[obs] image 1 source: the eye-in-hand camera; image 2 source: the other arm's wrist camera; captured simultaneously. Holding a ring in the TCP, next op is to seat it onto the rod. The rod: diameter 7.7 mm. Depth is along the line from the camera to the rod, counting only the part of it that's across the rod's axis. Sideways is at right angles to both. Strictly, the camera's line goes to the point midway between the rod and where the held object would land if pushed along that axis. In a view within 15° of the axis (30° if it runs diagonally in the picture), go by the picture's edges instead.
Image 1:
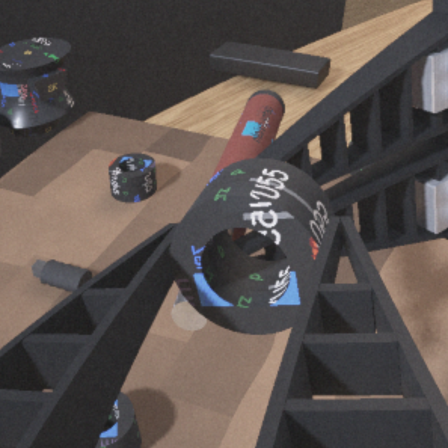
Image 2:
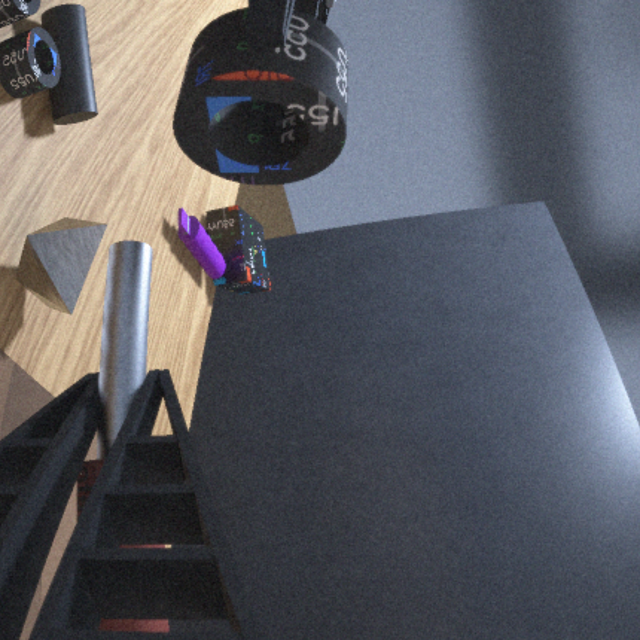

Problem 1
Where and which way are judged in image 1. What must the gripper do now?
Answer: Tilt the ring's rear end 6° to the right, pivoting on its leading end. Move the ring 9.1 mm to the left and 31.1 mm further from the camera. Then slide it straight on.
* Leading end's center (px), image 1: (266, 224)
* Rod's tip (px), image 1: (189, 316)
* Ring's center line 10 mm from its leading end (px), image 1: (252, 253)
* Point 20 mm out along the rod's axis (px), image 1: (168, 385)
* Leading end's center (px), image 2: (258, 135)
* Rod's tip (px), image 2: (130, 250)
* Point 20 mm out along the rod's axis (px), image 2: (141, 156)
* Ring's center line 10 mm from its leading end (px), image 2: (265, 87)
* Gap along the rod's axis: 6.3 mm
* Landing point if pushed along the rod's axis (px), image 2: (257, 170)
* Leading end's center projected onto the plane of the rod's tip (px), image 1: (270, 206)
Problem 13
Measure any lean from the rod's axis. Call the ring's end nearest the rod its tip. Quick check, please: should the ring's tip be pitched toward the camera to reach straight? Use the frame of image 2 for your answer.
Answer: No
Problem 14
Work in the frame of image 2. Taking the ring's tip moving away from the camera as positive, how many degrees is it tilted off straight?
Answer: -4°
